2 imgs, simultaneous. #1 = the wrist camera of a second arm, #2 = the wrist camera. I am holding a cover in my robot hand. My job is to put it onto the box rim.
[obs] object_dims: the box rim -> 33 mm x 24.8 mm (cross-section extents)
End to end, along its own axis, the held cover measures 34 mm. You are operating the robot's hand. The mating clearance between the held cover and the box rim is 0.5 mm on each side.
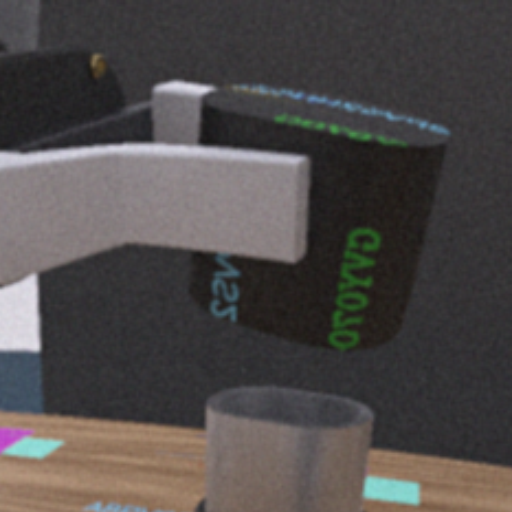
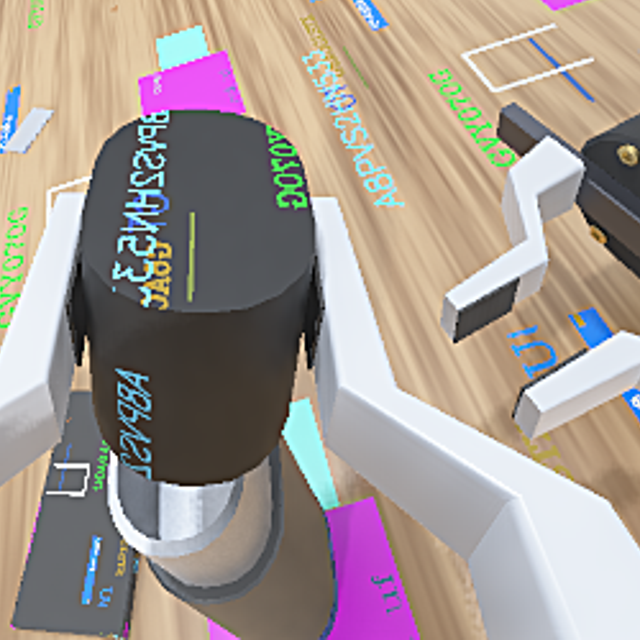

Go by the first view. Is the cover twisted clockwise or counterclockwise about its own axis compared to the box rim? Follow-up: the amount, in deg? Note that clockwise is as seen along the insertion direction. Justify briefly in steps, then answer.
Across its leading end, its midline runs from (200, 270) to (400, 331)
Matched to the box rim, that would run from (200, 269) to (400, 331)
So it's rolled about 1° counterclockwise
So: 1° counterclockwise
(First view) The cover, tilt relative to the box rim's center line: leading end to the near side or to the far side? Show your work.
If it were straight, the cover would be seen about 83° from end-on
It's seen about 63° from end-on
Its rear end leans 83 - 63 = 20° to the near side, so its leading end points to the far side
So: far side
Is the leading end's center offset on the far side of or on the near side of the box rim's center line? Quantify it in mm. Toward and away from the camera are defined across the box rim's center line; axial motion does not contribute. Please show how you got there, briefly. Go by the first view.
The first view: leading end at (296, 297), box rim at (289, 406)
The second view: leading end at (192, 353), box rim at (176, 436)
Let g be the gap along the axis, d the offset away from the first view's camera, and s the offset to the right in the first view
s ≈ 0.3 mm
In the first view it looks 19.1 mm out along the axis: 0.96 g + 0.27 d = 19.1
In the second view it looks 9.6 mm across the axis (right is positive): -0.91 d + 0.41 s = 9.6
Solving: g = 22.8 mm, d = -10.4 mm
So: 10.4 mm to the near side
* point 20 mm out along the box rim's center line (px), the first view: (294, 305)
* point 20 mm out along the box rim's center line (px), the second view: (139, 392)
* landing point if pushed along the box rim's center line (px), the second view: (227, 407)
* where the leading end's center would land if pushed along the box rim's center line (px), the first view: (289, 421)
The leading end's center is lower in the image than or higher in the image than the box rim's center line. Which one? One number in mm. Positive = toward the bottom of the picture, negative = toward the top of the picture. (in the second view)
-3.8
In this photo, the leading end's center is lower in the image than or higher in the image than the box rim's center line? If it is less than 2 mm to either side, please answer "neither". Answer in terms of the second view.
higher
